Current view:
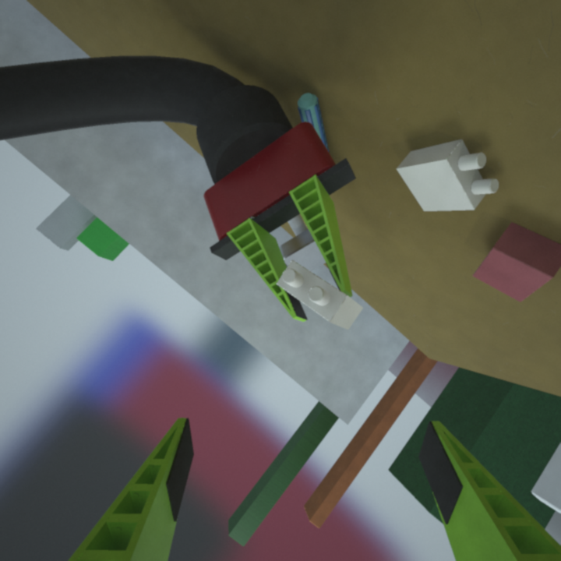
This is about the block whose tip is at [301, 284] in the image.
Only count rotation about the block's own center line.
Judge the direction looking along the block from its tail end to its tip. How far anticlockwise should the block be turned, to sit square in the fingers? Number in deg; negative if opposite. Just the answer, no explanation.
29.2
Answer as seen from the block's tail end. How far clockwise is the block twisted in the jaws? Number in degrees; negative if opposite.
29.2
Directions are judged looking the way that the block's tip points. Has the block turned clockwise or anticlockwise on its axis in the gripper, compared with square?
clockwise
